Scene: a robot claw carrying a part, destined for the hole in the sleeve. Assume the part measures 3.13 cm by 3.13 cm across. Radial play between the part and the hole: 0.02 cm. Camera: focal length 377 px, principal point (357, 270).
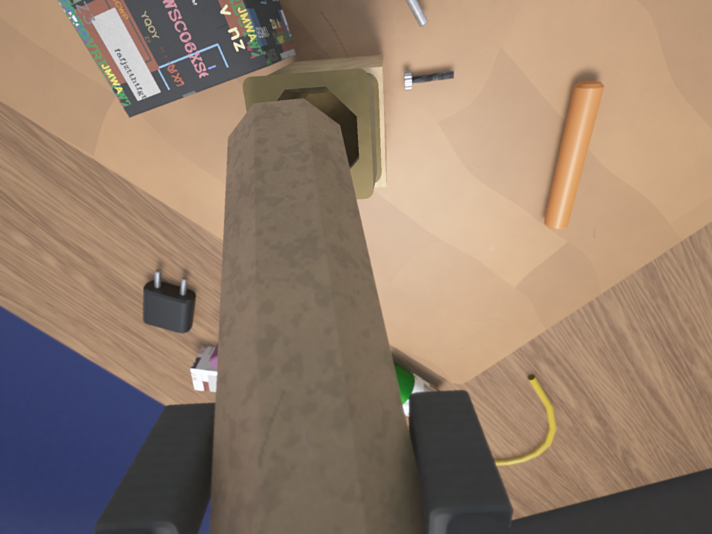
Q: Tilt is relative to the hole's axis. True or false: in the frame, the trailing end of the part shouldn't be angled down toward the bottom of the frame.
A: True
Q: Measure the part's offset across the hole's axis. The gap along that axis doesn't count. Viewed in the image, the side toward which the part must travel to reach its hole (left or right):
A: Right
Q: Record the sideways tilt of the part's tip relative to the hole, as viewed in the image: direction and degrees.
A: Left, 13°
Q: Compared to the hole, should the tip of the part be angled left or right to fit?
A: Right.
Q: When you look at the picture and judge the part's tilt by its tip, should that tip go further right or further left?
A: The tip should go further right.
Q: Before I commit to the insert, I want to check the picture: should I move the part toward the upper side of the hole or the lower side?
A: Move it toward the upper side in the picture.
